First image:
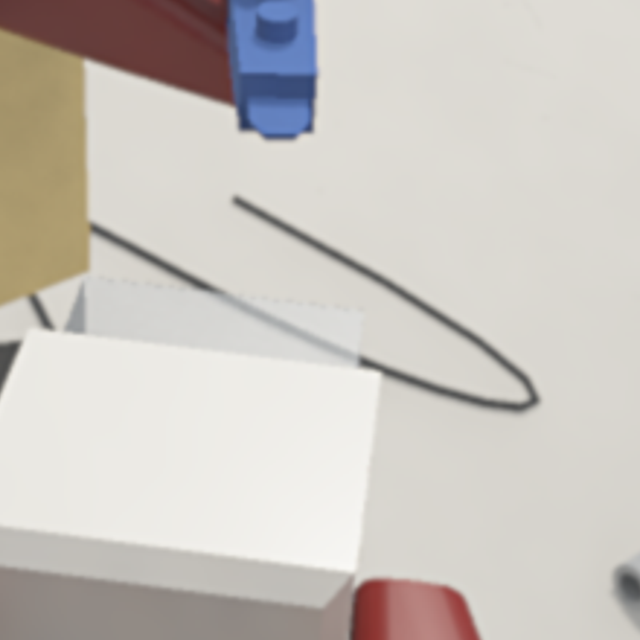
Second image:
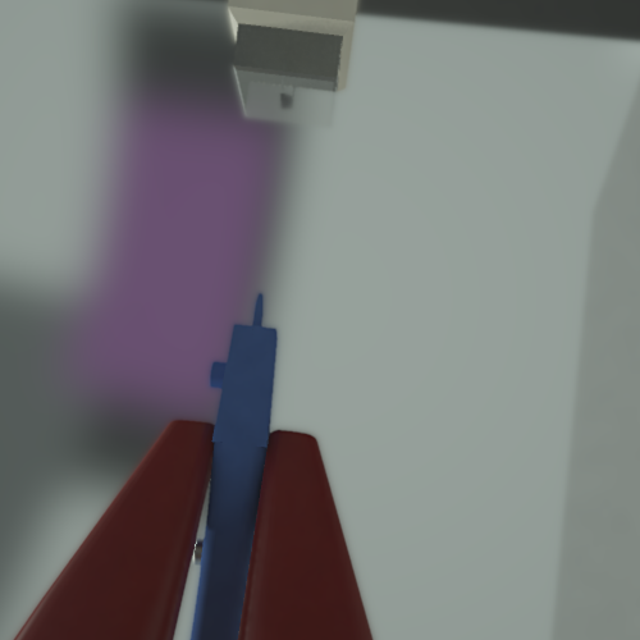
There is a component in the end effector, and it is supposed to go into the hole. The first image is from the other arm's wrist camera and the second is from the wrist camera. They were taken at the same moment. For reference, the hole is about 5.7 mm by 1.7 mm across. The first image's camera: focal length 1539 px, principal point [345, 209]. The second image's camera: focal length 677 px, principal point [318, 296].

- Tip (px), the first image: [280, 137]
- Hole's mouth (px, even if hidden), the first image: [222, 370]
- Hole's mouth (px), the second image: [286, 101]
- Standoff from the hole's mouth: 28.2 mm
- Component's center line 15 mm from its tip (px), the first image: [273, 45]
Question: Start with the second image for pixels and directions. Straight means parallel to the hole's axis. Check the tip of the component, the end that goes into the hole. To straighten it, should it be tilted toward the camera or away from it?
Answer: Toward the camera
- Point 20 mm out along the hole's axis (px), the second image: [268, 237]
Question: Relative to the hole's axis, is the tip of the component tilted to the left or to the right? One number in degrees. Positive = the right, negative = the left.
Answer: 0
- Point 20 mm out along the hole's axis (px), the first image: [266, 195]
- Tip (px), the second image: [261, 295]
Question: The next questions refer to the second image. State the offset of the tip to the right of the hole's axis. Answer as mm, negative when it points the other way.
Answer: 0.0
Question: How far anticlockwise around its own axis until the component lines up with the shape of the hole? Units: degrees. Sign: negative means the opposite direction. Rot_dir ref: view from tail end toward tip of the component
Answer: 0
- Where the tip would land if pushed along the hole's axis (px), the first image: [221, 370]
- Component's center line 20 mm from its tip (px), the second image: [242, 441]
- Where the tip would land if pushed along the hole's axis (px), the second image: [286, 101]
